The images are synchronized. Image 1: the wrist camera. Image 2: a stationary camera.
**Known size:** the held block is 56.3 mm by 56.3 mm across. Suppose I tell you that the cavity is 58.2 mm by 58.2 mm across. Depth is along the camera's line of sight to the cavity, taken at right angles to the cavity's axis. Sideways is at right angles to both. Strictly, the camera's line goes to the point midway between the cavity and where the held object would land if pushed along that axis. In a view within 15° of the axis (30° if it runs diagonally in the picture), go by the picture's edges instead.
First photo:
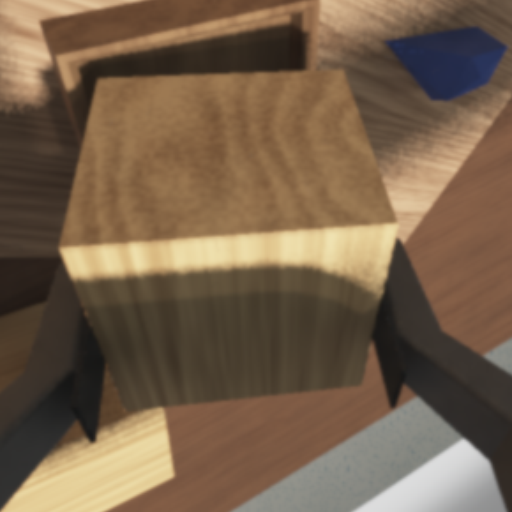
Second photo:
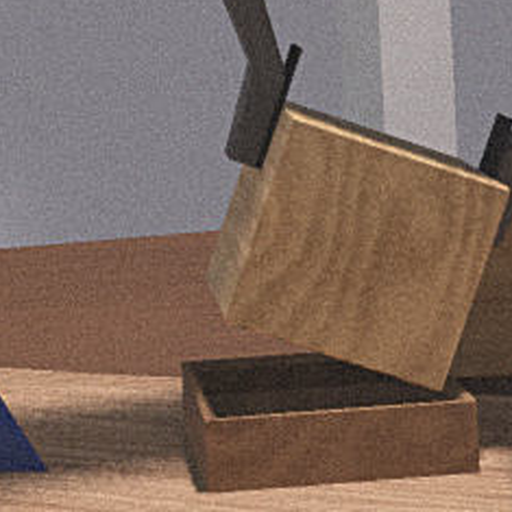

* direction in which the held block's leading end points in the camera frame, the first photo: [-0.14, -0.70, 0.70]
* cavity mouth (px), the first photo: (211, 135)
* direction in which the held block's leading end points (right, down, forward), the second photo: [-0.32, 0.95, 0.02]
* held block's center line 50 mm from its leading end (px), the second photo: (379, 148)
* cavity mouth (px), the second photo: (320, 380)
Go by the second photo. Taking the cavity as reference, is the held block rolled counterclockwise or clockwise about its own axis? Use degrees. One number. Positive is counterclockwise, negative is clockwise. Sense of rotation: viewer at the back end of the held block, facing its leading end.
-0.5
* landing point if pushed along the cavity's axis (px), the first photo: (212, 140)
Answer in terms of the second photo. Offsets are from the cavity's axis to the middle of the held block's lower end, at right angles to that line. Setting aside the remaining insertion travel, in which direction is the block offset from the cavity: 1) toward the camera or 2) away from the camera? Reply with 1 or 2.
2
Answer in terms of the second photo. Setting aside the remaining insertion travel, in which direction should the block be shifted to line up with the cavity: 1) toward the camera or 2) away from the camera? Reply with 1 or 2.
1
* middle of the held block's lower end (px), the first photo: (230, 166)
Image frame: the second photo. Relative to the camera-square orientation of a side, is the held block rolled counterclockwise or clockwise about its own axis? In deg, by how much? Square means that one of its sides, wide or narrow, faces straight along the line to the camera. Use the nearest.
counterclockwise, 11.9 degrees
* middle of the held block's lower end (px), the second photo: (316, 331)
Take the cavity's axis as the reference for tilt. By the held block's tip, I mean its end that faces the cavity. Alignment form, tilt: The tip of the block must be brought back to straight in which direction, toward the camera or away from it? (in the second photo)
The tip must be brought back 1.9° away from the camera.
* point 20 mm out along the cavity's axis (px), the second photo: (316, 302)
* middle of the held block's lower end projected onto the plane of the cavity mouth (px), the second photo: (319, 378)
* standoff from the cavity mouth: 12.2 mm
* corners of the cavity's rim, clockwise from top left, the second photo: (196, 363), (408, 348), (457, 398), (219, 416)
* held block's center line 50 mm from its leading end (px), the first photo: (241, 322)
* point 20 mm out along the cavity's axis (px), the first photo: (242, 178)
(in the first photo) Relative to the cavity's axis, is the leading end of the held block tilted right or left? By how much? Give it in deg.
right, 19.4 degrees
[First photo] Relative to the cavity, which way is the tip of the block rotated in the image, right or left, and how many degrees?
Right, 19.4 degrees
